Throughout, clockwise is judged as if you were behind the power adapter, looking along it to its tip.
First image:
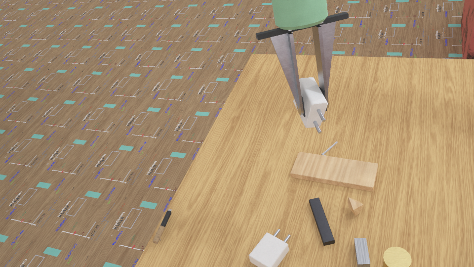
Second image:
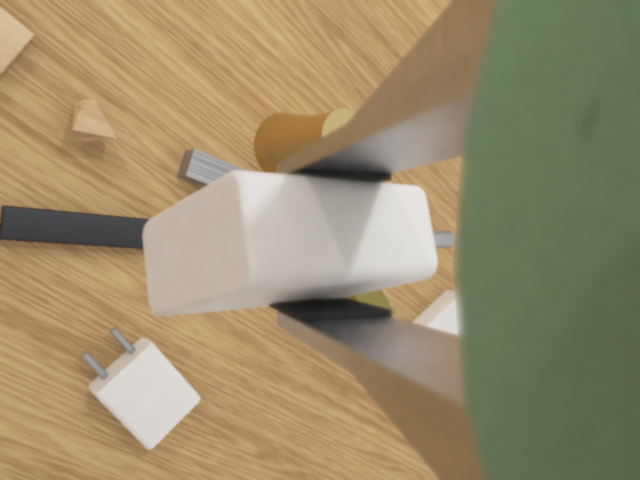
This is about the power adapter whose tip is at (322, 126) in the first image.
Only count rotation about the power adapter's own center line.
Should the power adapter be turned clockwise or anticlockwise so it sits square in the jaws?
clockwise
